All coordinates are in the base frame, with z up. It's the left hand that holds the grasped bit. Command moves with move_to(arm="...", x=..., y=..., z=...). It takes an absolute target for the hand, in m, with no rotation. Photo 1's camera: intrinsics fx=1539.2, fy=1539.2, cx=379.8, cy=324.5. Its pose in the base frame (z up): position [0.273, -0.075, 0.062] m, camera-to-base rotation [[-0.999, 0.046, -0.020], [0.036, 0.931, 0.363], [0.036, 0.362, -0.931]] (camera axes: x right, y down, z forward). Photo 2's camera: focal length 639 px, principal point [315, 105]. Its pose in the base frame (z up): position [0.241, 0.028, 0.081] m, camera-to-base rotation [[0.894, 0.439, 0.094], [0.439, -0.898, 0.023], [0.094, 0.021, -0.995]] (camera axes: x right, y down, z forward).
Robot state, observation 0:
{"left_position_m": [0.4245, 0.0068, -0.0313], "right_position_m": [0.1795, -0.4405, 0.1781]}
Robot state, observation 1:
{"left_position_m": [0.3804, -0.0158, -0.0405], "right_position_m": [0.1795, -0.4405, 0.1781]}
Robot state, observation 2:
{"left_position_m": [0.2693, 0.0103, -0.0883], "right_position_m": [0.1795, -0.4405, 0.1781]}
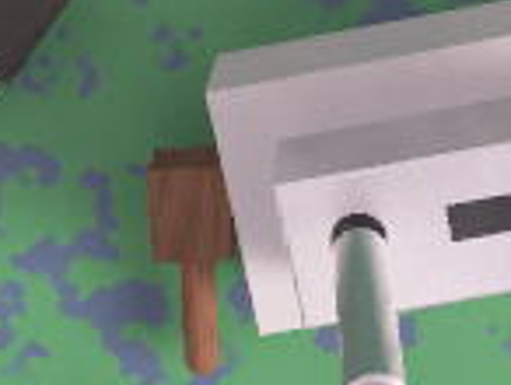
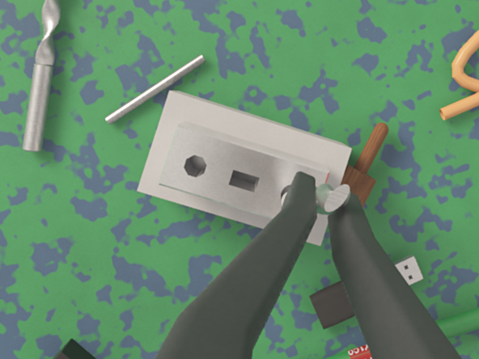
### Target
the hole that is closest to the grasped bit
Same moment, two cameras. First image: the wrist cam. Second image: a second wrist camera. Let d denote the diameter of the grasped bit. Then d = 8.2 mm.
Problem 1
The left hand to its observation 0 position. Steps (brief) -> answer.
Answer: Now at [0.2693, 0.0103, -0.0883]
Move by [0.1552, -0.0035, 0.0570]
x: 0.2693 + 0.1552 = 0.4245
y: 0.0103 - 0.0035 = 0.0068
z: -0.0883 + 0.0570 = -0.0313
=> move_to(arm="left", x=0.4245, y=0.0068, z=-0.0313)
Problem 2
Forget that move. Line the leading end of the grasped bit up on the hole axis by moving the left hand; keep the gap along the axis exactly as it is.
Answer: move_to(arm="left", x=0.2693, y=0.0113, z=-0.0883)
